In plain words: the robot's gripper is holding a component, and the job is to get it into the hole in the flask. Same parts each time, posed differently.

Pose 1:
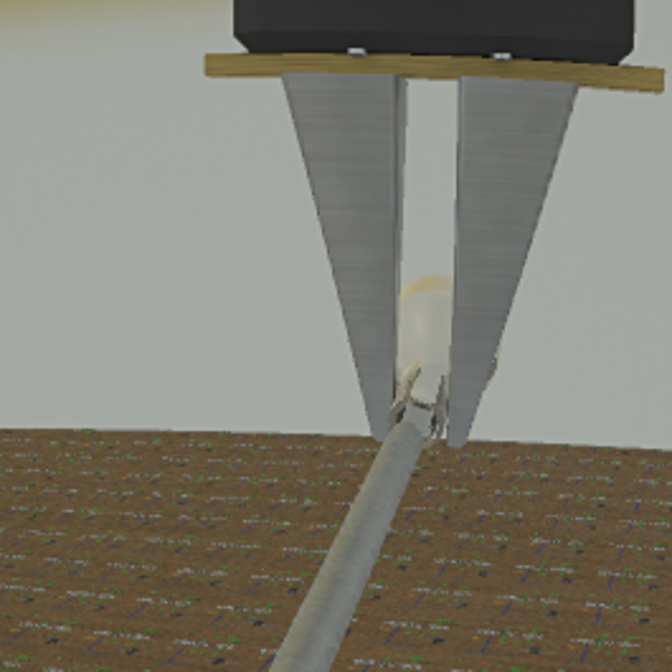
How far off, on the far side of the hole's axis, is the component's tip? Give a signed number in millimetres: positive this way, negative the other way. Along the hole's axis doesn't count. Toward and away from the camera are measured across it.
-5.2
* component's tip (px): [405, 439]

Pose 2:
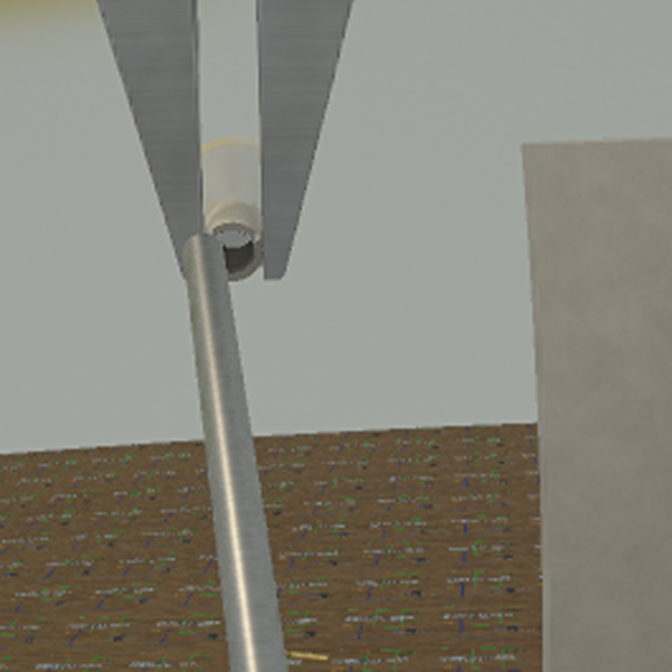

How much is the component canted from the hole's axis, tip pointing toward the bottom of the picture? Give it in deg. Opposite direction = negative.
-24

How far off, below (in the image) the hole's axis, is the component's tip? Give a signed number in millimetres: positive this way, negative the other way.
-5.7

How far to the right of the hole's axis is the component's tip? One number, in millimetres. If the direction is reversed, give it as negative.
-5.7
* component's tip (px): [202, 249]

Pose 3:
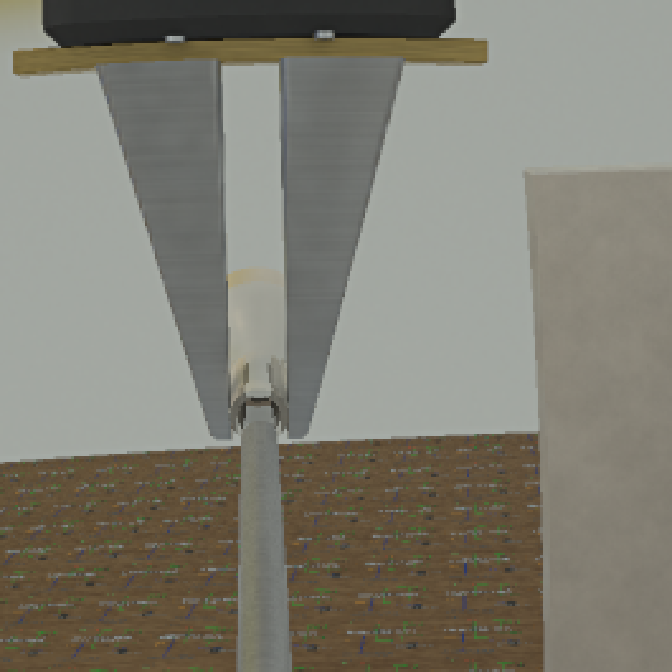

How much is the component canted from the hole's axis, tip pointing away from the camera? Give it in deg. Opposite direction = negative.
0

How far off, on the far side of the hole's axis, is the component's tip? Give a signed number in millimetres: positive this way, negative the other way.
0.0

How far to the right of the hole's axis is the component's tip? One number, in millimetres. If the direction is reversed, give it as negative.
0.0
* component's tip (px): [259, 437]

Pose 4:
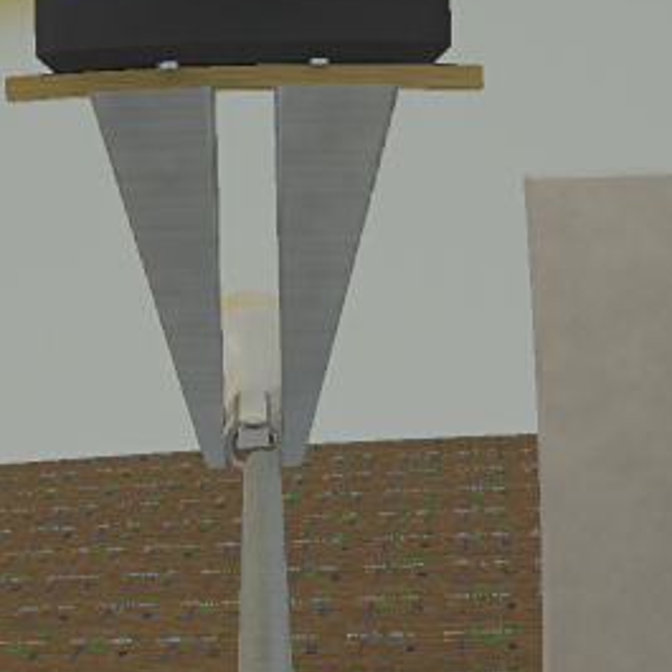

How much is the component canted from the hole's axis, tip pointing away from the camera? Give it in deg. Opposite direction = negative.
4

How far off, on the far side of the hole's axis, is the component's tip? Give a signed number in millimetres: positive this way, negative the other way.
0.9

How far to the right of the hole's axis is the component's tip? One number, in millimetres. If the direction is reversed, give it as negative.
2.0
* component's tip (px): [262, 467]

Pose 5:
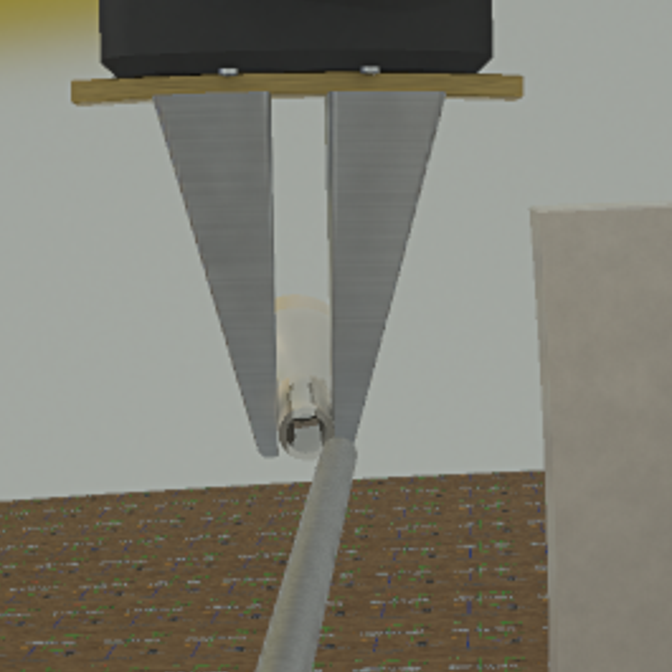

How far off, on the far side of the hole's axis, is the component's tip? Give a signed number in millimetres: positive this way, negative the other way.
-2.5

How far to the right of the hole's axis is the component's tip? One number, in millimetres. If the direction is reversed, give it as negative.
6.7
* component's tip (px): [339, 454]
